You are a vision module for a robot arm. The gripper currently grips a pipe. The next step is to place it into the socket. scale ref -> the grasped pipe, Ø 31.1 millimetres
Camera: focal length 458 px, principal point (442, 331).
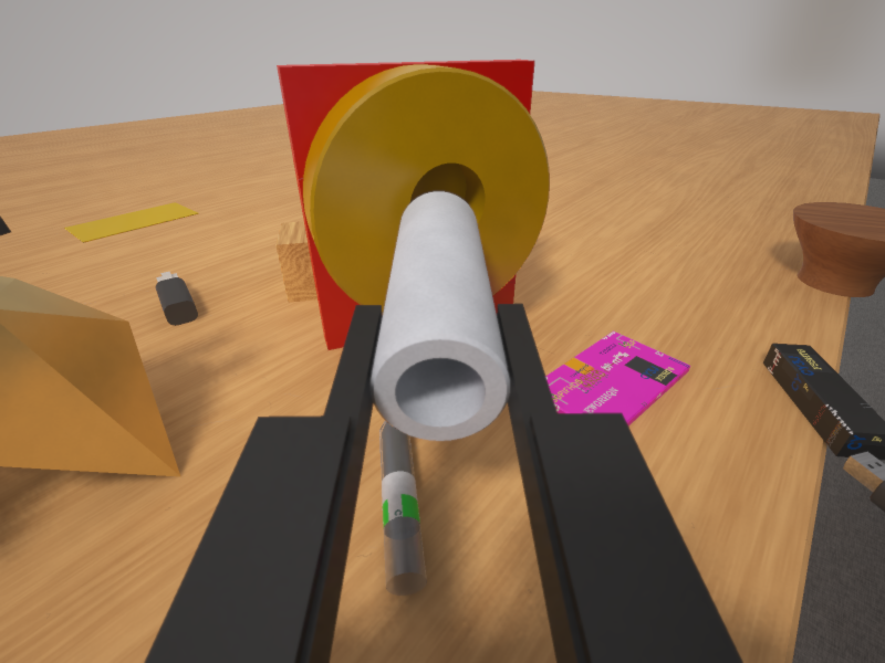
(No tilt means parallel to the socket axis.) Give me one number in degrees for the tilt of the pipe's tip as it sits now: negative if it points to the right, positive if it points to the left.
-20°
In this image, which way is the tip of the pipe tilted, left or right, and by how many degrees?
Right, 20 degrees
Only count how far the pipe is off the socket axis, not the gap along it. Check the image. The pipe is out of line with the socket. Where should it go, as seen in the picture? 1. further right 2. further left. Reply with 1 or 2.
1
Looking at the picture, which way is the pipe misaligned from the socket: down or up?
Down
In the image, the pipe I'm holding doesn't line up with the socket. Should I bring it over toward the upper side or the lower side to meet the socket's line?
upper
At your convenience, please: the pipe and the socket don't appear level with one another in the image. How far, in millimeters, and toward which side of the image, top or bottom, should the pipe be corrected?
Toward the top, 6 mm
